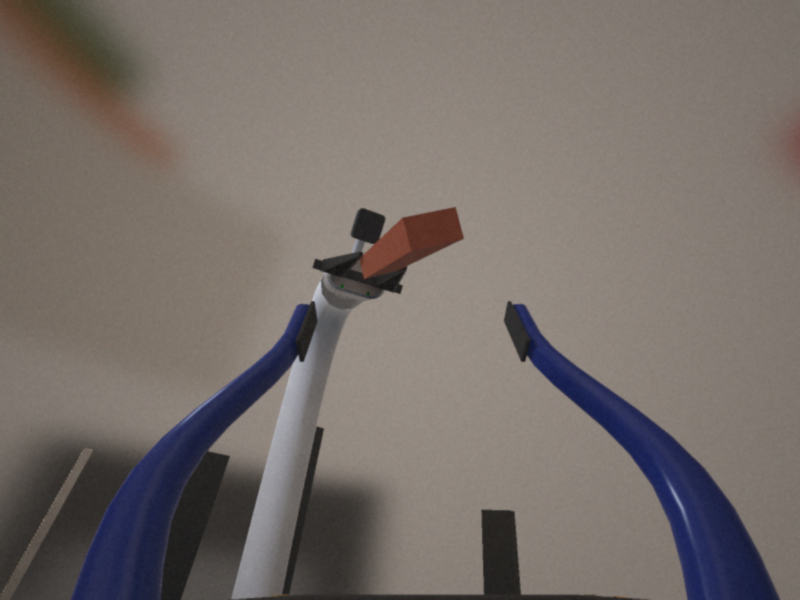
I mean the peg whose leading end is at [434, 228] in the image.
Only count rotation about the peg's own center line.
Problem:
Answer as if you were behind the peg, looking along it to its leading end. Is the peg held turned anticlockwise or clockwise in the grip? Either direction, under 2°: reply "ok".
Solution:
Clockwise
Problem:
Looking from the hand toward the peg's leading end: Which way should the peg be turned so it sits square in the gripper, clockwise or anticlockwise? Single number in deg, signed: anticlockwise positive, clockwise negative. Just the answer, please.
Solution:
30
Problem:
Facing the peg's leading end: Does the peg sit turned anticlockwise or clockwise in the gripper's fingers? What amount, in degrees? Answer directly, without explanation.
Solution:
Anticlockwise, 30°
